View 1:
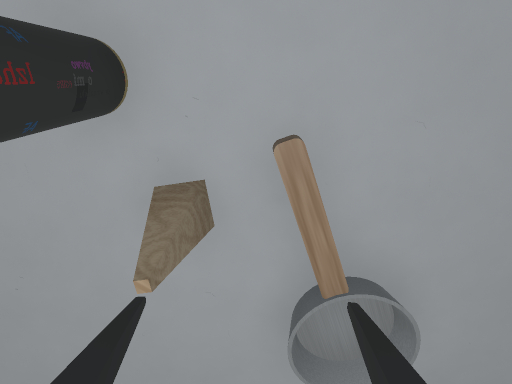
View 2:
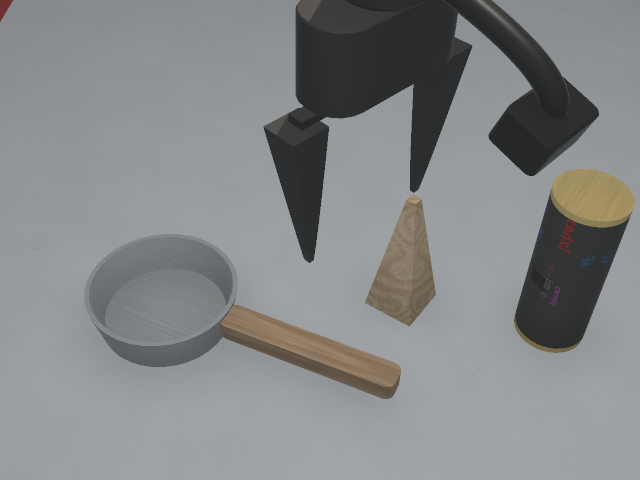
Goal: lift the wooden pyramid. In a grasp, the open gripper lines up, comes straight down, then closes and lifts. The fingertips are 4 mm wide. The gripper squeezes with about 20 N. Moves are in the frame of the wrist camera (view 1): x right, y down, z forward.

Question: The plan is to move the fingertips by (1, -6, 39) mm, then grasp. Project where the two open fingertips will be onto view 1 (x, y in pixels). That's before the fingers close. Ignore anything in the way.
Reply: (170, 266) and (330, 271)

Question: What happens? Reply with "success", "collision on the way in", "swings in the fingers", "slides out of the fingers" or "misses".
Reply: collision on the way in

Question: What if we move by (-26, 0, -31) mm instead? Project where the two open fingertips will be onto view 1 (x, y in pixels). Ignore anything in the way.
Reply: (47, 327) and (301, 333)

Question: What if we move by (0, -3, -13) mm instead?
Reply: (135, 301) and (355, 307)

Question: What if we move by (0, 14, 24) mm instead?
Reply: (161, 309) and (334, 314)

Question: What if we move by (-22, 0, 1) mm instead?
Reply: (100, 298) and (300, 304)

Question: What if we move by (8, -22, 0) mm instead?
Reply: (162, 253) and (363, 259)

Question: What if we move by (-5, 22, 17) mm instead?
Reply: (148, 329) and (329, 334)

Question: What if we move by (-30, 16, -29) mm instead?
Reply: (42, 367) and (292, 373)

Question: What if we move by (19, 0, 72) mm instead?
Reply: (209, 264) and (345, 268)
